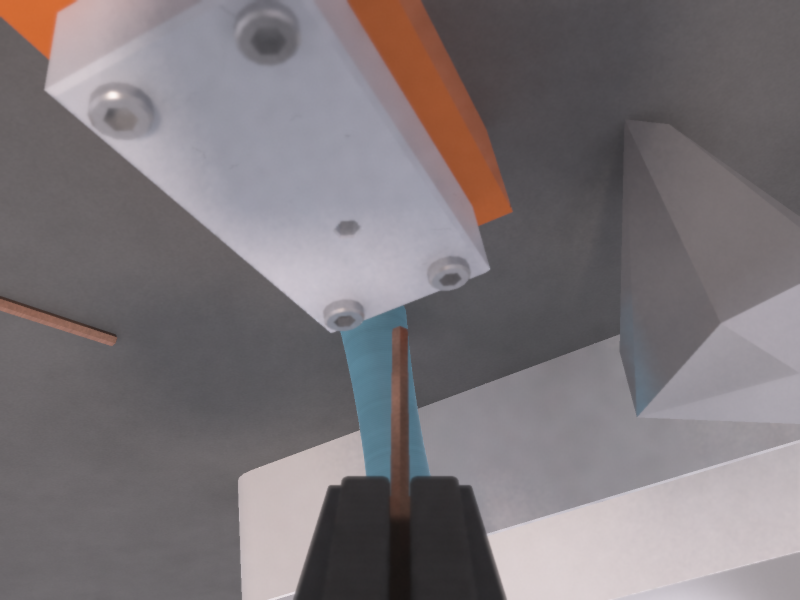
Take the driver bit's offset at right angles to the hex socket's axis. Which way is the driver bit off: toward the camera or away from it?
Away from the camera, 26 mm.
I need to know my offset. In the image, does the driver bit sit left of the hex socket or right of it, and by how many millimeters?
Right of it, 5 mm
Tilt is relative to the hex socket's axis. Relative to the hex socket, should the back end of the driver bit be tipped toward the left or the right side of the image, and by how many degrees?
Toward the right side, 7 degrees
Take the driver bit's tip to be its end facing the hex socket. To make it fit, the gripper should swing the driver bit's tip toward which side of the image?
Left
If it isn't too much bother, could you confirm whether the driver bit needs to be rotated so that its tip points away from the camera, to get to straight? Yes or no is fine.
No
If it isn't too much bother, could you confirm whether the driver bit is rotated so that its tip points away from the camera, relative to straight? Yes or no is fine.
Yes
